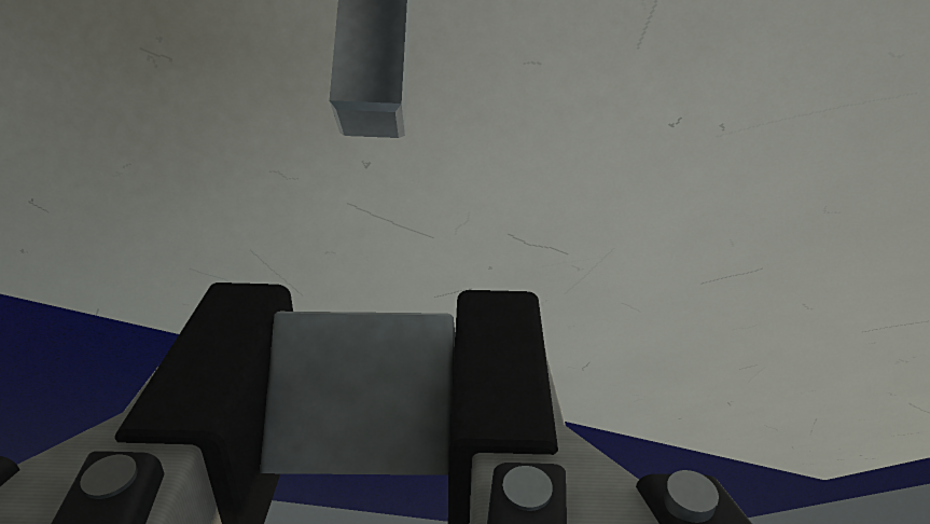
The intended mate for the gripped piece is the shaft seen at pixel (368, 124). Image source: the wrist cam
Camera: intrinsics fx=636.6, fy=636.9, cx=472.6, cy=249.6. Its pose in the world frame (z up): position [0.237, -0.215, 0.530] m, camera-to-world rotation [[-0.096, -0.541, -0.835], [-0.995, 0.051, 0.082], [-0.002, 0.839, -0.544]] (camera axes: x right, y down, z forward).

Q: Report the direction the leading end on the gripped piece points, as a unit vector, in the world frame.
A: [0.30, -0.04, -0.95]

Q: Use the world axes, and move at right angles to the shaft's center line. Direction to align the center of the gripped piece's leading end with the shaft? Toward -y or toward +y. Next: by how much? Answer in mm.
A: -y, 4 mm

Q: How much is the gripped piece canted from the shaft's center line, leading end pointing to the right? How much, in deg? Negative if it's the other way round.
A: -1

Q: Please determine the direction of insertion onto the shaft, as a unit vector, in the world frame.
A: [0.29, -0.04, -0.96]

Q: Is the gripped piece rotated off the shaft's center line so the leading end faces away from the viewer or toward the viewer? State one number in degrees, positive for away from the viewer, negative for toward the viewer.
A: -1

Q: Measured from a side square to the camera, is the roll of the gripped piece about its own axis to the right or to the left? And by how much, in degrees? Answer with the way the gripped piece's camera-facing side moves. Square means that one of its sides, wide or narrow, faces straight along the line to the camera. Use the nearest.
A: left, 8°

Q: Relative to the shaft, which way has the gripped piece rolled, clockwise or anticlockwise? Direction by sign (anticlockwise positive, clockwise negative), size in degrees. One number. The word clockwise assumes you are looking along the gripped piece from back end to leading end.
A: 2

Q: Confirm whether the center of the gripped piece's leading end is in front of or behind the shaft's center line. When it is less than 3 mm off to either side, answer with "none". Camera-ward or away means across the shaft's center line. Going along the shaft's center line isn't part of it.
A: behind
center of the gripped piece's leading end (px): (375, 325)
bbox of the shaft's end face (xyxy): [336, 109, 398, 138]
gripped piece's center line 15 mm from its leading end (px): (369, 434)
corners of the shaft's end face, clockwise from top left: (336, 109), (395, 112), (398, 138), (344, 135)
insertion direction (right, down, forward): [0.02, -0.96, 0.27]
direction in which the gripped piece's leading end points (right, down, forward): [0.01, -0.97, 0.26]
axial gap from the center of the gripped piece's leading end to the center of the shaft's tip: 20 mm
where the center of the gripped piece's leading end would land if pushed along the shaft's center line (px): (382, 197)
